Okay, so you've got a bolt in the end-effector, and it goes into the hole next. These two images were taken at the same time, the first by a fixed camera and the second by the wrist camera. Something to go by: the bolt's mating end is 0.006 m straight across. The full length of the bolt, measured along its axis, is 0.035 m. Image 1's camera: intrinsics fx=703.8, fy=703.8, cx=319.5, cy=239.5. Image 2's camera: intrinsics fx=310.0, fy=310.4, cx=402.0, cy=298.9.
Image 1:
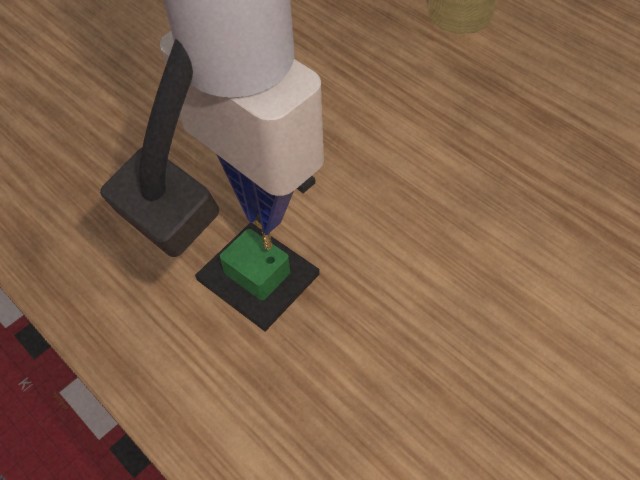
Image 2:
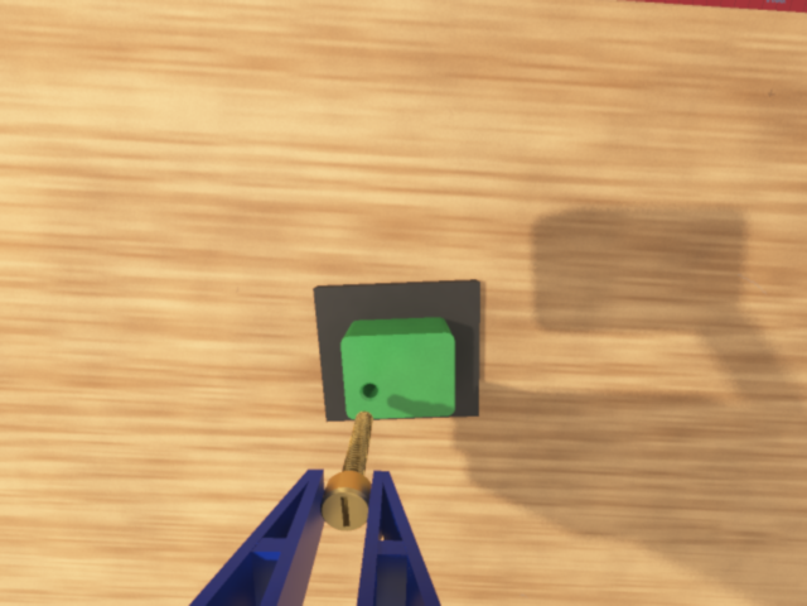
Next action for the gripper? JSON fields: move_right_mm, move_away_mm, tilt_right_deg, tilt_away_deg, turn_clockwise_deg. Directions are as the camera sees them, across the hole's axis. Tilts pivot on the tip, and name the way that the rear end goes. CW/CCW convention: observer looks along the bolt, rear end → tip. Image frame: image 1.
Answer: {"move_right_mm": 0.0, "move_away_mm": 0.0, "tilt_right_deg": 0, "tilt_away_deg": 0, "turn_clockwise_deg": 0}
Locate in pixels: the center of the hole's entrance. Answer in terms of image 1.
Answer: x=270, y=259
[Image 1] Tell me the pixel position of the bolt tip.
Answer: x=268, y=246
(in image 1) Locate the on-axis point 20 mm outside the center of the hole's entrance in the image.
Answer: x=267, y=244
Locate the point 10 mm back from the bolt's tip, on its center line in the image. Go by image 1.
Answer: x=266, y=238
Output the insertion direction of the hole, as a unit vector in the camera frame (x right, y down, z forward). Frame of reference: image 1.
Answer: [0.03, 0.56, 0.83]
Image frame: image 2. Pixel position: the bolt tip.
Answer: x=364, y=418
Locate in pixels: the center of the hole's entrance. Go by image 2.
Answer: x=369, y=392
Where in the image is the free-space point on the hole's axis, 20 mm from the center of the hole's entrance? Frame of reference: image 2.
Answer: x=363, y=422
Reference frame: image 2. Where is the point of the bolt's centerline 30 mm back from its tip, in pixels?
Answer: x=349, y=493
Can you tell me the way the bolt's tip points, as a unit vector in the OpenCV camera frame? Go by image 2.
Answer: [0.00, -0.20, 0.98]
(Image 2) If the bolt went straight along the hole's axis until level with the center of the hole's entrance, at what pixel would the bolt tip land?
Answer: x=370, y=391
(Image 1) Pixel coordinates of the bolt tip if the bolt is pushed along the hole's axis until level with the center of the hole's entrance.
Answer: x=270, y=259
